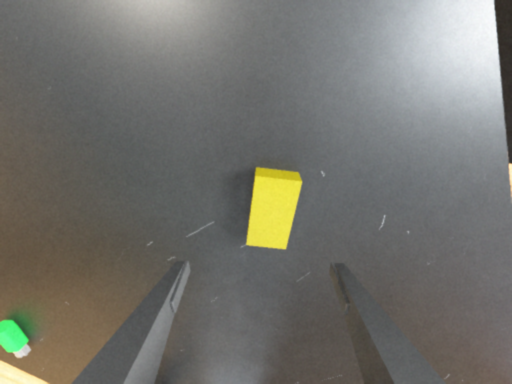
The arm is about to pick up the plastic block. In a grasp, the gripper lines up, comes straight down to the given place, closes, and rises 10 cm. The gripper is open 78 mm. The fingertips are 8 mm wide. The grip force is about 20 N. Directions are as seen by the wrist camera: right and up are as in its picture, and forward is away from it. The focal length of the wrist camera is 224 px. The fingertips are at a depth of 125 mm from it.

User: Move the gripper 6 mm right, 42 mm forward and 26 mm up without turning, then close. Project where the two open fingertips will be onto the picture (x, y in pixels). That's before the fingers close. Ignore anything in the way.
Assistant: (213, 212) and (318, 212)

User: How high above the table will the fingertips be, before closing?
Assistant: 7 mm

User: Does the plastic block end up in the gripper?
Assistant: Yes

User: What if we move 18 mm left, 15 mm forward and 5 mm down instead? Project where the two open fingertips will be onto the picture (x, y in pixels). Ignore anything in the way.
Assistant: (168, 266) and (293, 267)
